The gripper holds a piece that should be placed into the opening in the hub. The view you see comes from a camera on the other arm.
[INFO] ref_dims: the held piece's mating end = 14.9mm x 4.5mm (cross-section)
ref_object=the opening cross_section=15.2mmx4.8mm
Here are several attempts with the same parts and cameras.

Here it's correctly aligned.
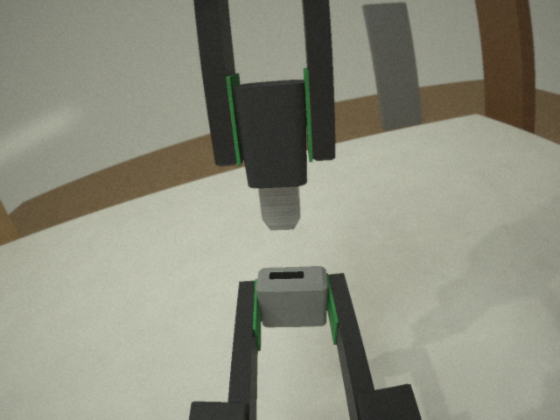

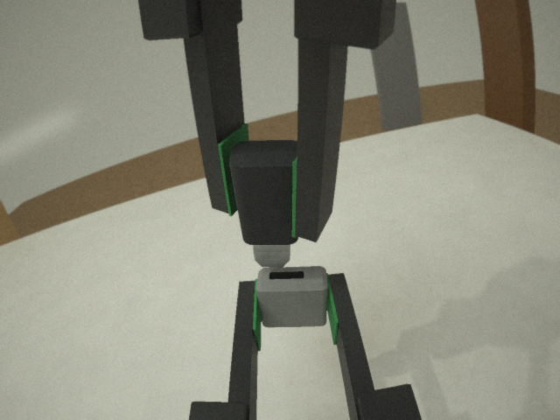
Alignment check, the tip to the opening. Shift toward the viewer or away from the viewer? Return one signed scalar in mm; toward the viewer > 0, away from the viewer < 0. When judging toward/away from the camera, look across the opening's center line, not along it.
2

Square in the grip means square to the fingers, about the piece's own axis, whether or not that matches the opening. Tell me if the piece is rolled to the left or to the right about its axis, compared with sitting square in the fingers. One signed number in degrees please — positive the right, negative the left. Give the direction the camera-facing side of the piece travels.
25

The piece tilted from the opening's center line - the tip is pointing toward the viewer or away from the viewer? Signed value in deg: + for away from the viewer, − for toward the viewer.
13

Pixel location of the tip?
(272, 264)

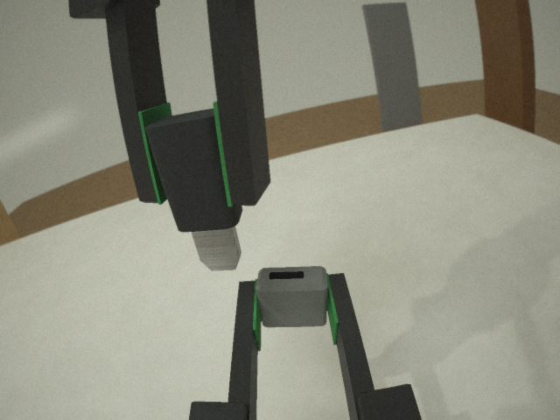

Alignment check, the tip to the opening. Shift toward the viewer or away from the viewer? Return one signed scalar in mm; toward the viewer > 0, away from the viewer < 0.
-13

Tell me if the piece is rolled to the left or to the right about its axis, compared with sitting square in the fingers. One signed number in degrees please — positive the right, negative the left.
10

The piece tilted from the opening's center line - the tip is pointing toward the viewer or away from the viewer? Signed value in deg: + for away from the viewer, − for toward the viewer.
-1

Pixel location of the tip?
(223, 268)

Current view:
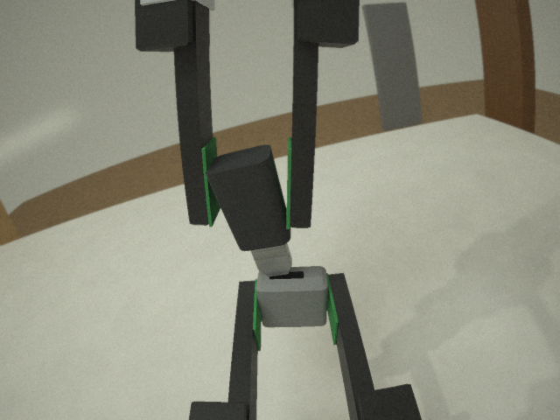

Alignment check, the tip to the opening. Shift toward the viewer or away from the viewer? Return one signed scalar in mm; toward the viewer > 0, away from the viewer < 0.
1

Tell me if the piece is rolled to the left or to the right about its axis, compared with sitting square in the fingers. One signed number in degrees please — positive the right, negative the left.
0

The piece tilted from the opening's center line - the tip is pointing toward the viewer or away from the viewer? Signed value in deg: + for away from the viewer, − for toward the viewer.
3

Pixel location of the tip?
(278, 273)

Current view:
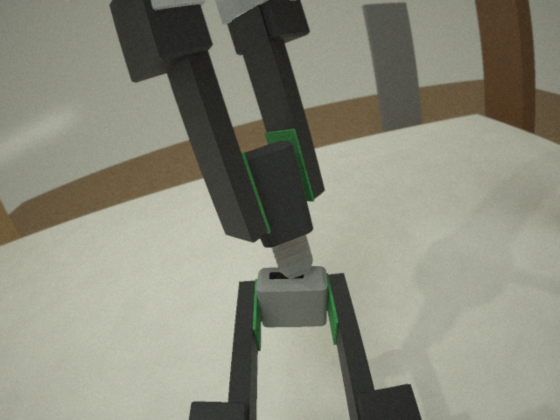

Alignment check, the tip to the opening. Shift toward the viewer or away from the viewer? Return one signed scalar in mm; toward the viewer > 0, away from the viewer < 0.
-1

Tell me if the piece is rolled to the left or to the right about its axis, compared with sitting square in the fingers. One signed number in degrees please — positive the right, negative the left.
-32

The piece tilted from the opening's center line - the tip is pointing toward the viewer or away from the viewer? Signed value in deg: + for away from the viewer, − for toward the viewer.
-6

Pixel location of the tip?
(299, 273)

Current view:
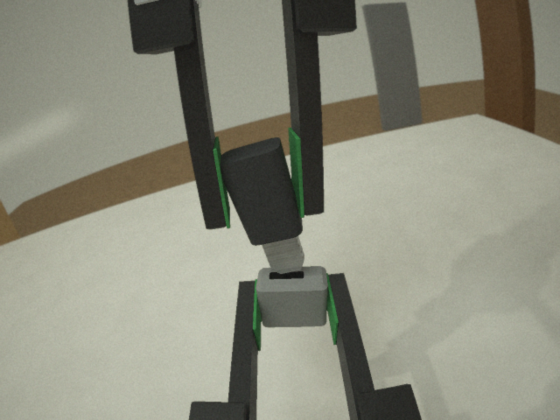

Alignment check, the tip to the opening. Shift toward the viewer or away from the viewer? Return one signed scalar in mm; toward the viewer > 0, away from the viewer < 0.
0

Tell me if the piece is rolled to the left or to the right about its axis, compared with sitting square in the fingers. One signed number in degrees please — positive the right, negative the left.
-11

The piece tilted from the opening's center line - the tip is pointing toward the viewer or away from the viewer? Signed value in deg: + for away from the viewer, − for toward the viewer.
0

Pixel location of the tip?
(290, 269)
